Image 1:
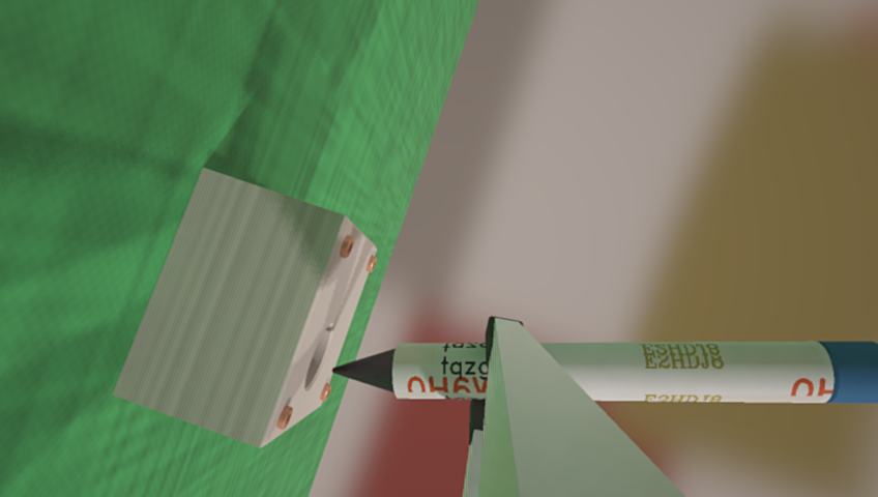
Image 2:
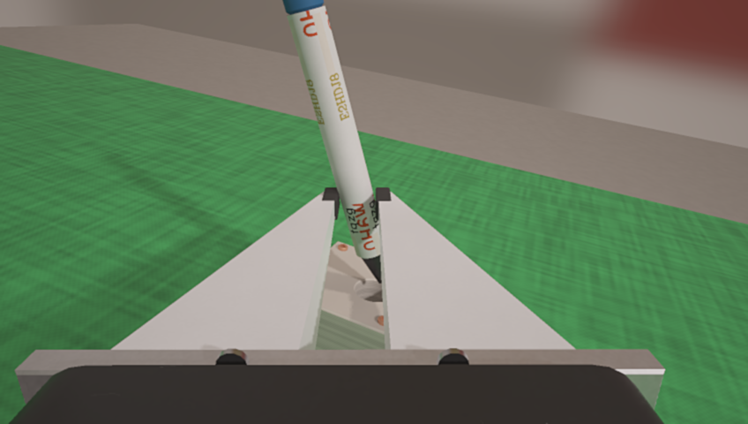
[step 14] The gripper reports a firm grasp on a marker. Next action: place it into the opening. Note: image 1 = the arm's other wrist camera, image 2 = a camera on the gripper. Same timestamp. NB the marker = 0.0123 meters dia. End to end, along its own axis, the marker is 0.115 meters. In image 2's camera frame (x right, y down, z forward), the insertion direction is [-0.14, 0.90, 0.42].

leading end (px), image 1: [332, 370]
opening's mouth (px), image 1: [319, 356]
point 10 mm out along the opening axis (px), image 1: [360, 370]
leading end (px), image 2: [380, 282]
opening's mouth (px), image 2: [373, 289]
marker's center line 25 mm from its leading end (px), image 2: [365, 229]
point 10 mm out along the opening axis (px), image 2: [377, 269]
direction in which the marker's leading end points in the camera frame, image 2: [0.23, 0.88, 0.42]
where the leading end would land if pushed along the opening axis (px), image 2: [379, 290]
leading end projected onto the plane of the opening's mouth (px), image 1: [317, 364]
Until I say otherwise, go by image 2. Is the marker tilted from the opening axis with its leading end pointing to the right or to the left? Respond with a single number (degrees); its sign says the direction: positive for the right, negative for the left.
21
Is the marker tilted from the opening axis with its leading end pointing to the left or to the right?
right
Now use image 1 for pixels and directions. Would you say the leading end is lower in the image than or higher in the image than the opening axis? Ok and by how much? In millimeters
1.9 mm lower
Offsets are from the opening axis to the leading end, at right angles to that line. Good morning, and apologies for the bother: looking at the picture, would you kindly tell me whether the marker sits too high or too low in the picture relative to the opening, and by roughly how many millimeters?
Too low, by 1.9 mm
